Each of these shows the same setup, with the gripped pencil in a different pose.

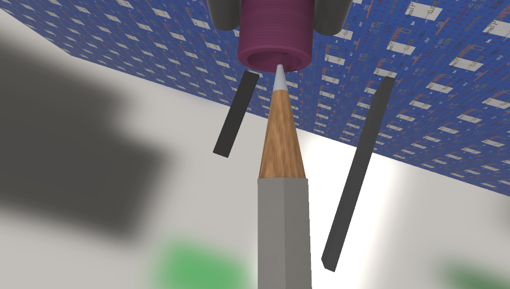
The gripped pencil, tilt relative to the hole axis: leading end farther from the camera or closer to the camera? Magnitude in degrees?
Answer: Farther, 6 degrees
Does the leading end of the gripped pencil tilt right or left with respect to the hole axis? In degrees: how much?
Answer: Left, 4 degrees
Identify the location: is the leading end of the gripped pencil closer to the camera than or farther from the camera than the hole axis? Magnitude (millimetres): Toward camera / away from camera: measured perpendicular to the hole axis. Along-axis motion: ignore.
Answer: Farther, 1.5 mm
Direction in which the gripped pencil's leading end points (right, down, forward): [0.00, -0.98, 0.21]

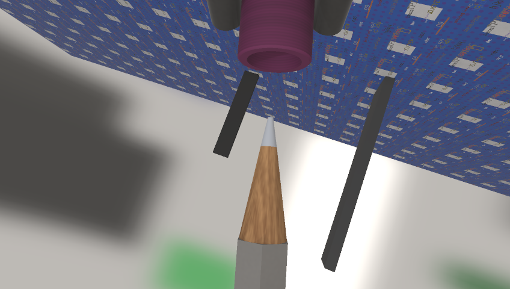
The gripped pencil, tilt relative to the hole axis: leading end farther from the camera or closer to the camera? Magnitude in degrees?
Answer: 0 degrees
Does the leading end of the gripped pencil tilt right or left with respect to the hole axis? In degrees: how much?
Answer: 0 degrees
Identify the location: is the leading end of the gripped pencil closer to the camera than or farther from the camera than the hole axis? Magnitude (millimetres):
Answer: 0.0 mm
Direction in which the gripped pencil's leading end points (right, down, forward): [0.07, -0.99, 0.10]
